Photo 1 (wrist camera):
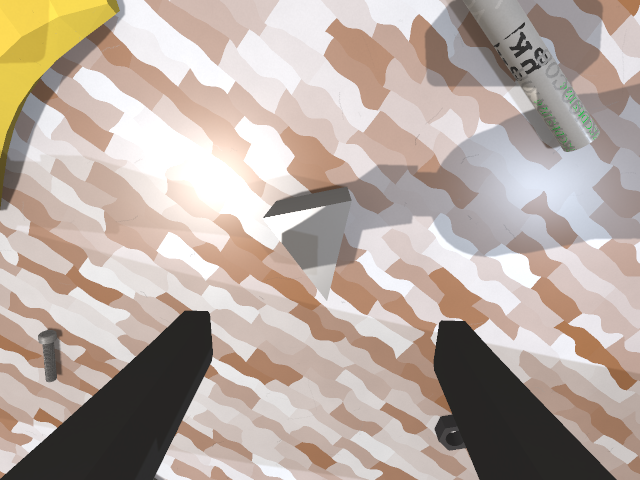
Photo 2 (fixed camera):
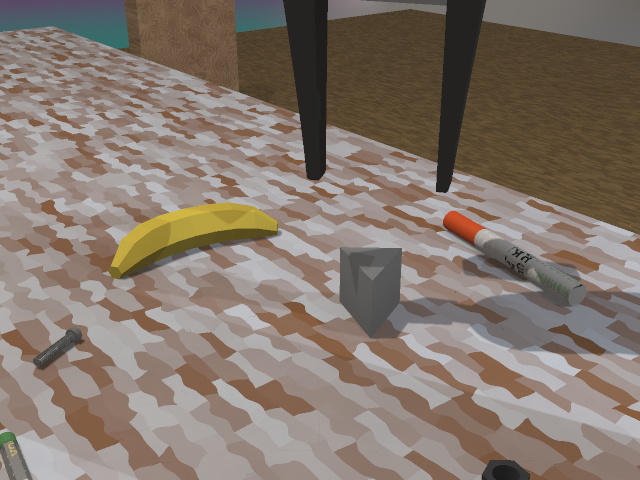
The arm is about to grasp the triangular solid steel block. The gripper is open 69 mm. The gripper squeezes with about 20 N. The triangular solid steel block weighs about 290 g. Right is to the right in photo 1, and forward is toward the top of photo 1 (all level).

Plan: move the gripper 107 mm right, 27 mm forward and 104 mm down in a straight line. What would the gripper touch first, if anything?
The table
